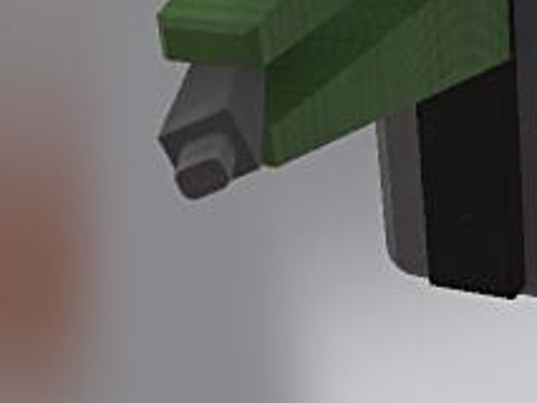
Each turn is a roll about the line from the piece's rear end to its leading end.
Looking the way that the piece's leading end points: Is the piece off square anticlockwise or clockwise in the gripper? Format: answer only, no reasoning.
clockwise
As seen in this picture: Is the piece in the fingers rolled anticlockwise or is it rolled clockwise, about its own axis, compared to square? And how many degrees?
19° anticlockwise
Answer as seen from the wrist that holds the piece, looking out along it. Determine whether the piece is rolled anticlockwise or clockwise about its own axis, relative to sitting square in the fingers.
clockwise
